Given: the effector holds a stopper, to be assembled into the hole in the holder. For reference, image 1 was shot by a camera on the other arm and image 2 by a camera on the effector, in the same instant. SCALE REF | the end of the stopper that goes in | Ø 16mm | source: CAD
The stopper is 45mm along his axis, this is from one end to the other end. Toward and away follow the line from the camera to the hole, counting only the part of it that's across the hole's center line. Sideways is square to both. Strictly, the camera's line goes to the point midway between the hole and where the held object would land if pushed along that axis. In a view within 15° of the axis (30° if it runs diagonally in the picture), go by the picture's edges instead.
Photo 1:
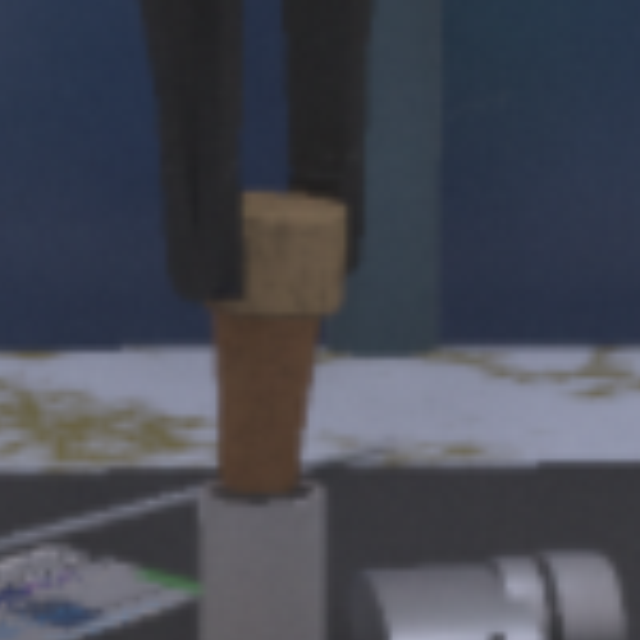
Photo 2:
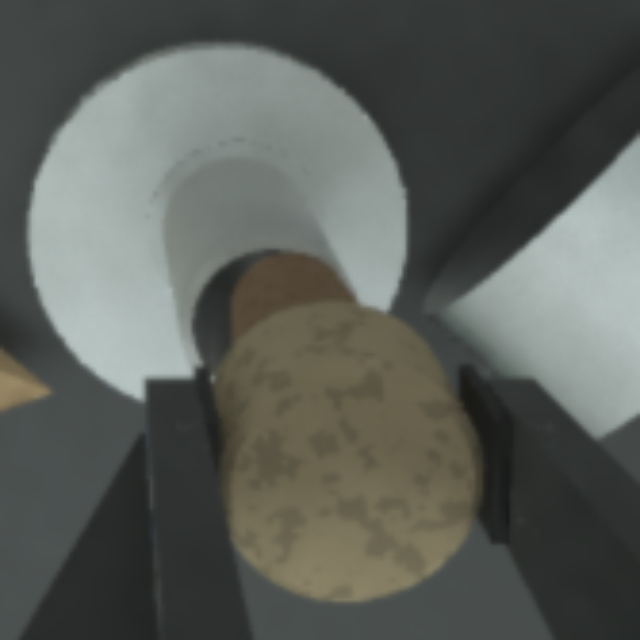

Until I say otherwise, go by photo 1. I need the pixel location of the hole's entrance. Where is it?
(260, 490)
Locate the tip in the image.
(258, 482)
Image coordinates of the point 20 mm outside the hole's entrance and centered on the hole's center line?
(259, 365)
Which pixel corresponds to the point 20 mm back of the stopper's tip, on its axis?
(265, 359)
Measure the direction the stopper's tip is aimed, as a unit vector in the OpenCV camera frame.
[-0.08, 0.95, 0.29]
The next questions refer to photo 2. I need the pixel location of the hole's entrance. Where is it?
(270, 325)
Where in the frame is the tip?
(289, 307)
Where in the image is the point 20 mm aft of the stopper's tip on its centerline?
(313, 377)
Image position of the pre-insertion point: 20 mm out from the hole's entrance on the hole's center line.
(290, 383)
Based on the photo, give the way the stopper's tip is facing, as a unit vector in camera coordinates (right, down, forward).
[0.02, -0.31, 0.95]
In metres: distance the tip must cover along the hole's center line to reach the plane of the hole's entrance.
0.0006 m
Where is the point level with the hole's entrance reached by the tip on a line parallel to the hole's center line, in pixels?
(288, 305)
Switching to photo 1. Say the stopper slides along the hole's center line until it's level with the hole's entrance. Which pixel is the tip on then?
(258, 486)
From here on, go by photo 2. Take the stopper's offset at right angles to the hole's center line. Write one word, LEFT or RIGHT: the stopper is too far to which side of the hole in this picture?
RIGHT
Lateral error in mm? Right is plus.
2.6 mm
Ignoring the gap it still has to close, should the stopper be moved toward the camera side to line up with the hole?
No
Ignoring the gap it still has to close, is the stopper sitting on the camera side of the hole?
Yes
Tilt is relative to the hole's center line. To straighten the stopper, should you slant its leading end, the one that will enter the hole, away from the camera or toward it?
away
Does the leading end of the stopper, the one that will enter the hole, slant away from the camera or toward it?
toward
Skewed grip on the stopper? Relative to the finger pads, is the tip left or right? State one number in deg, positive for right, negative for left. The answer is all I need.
-0.9
